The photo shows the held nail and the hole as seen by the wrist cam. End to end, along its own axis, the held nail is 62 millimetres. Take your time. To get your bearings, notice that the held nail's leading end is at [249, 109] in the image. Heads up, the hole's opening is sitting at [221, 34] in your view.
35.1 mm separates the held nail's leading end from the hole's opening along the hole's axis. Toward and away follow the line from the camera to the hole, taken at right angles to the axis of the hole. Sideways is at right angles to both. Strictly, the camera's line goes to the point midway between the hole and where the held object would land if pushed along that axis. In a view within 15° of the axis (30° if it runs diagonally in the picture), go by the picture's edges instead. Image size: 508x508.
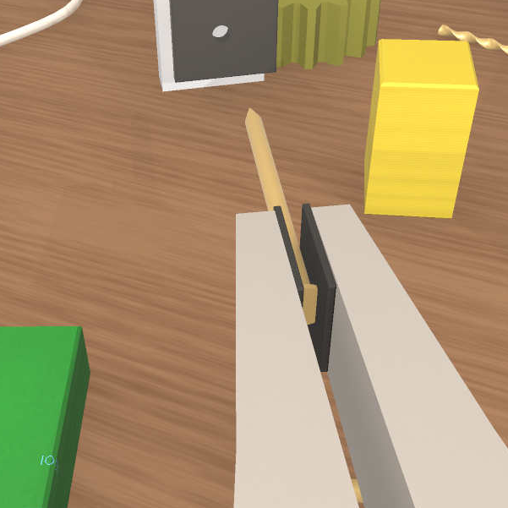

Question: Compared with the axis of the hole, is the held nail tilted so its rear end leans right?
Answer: no
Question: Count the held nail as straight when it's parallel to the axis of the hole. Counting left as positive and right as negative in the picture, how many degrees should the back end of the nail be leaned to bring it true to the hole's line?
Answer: -3°
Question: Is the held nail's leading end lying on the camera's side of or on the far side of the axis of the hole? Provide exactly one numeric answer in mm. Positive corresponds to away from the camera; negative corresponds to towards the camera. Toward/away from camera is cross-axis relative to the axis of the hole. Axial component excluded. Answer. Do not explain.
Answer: +1
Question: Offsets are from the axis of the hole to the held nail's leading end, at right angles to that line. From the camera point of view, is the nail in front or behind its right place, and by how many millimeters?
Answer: Behind, 1 mm
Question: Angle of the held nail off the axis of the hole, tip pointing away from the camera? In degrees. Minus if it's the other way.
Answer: +1
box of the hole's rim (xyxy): [212, 25, 230, 42]
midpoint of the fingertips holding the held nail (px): [289, 248]
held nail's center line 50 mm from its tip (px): [291, 257]
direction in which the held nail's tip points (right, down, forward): [-0.08, -0.67, 0.74]
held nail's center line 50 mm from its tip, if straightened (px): [308, 256]
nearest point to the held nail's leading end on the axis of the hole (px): [249, 104]
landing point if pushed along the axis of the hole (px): [221, 38]
